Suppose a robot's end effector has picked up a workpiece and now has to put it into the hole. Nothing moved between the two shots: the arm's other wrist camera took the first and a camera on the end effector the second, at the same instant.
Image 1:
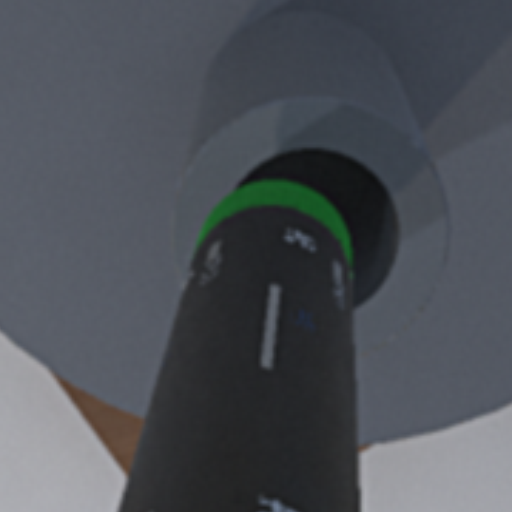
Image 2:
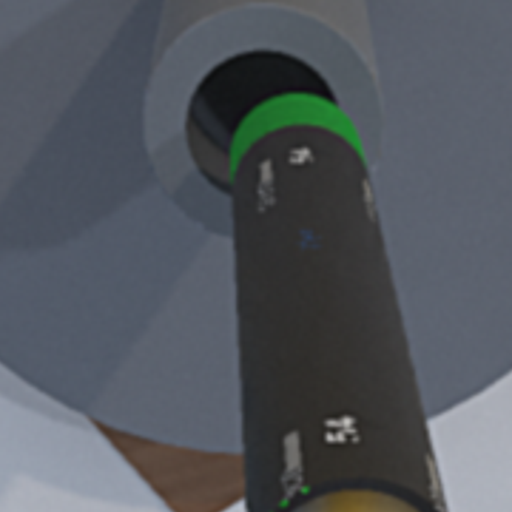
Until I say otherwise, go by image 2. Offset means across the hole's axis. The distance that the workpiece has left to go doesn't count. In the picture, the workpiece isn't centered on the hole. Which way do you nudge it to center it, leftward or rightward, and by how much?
Leftward, 4.2 mm

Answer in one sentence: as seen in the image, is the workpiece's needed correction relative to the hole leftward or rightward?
Its needed correction is leftward.

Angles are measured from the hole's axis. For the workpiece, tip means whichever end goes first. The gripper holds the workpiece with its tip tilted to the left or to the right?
The tip is tilted to the left.

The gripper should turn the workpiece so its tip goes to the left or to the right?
So the tip goes to the right.
